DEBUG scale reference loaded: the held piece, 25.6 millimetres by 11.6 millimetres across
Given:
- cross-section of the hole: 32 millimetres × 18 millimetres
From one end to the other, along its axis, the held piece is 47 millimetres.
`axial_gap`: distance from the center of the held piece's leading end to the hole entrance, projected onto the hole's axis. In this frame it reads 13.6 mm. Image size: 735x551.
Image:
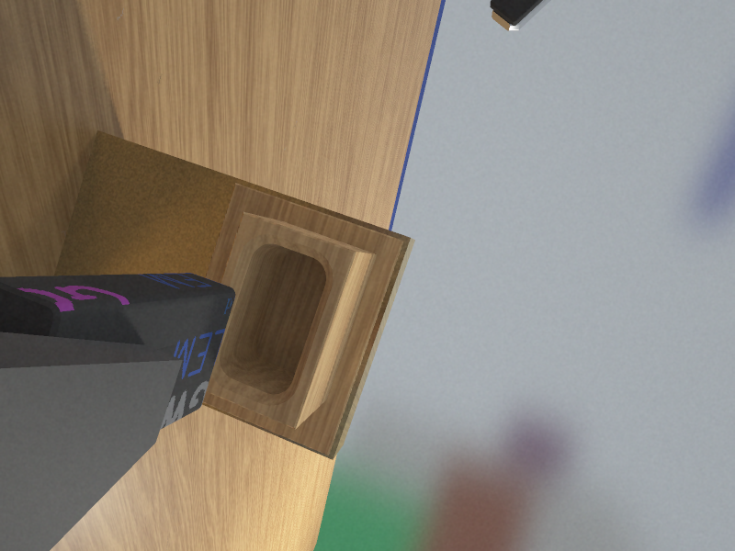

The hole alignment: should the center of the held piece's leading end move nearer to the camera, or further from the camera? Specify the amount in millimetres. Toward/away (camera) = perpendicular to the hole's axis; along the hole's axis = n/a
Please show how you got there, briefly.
Leading end at (193, 341), hole at (268, 320)
Gap along the axis ≈ 13.6 mm
Pushed straight in, it lands at (223, 332)
Its miss has a component of 46.6 px further from the camera
Scale that way ≈ 4.27 px/mm
Offset = 46.6 / 4.27 = 10.9 mm
Answer: 10.9 mm nearer
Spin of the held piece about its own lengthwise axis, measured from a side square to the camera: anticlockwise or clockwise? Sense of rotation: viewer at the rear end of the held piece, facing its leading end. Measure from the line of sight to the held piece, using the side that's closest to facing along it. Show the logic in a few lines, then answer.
Across its leading end, its midline runs from (175, 399) to (211, 282)
Square to the camera, that would run from (209, 401) to (177, 281)
So it's rolled about 34° clockwise
Answer: Clockwise
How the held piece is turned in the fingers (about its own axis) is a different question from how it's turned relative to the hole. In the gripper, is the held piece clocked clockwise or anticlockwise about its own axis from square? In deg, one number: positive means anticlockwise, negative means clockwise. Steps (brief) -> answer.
Across its leading end, its midline runs from (175, 399) to (211, 282)
Square in the fingers, that would run from (174, 398) to (212, 282)
So it's rolled about 1° anticlockwise
Answer: 1
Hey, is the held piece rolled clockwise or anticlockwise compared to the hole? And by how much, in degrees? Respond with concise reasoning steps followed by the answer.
Across its leading end, its midline runs from (175, 399) to (211, 282)
Matched to the hole, that would run from (174, 398) to (212, 282)
So it's rolled about 1° anticlockwise
Answer: 1 degree anticlockwise
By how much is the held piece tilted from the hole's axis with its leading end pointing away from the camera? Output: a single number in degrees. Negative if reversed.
0
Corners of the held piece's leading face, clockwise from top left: (187, 273), (235, 291), (199, 408), (152, 389)
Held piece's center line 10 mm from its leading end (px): (166, 348)
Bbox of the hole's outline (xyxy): [210, 237, 329, 403]
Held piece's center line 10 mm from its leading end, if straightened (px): (165, 348)
